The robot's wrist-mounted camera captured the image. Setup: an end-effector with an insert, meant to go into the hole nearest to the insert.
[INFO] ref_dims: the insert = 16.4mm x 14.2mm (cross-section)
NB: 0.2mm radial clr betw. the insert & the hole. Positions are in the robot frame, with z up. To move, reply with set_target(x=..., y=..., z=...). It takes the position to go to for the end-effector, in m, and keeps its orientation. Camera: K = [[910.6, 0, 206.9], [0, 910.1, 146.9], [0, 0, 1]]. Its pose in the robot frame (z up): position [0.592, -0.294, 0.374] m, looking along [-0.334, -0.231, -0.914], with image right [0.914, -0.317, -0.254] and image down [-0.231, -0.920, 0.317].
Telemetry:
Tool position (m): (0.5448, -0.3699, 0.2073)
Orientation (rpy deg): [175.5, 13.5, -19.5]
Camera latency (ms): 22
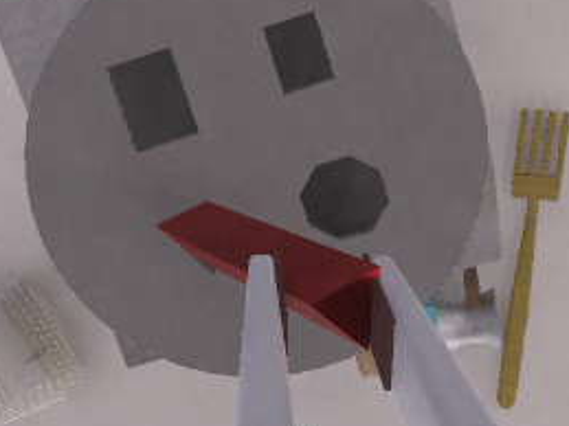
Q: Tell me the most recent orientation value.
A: [175.5, 13.5, -19.5]

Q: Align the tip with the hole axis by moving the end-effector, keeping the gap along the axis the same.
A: set_target(x=0.5468, y=-0.3773, z=0.2068)
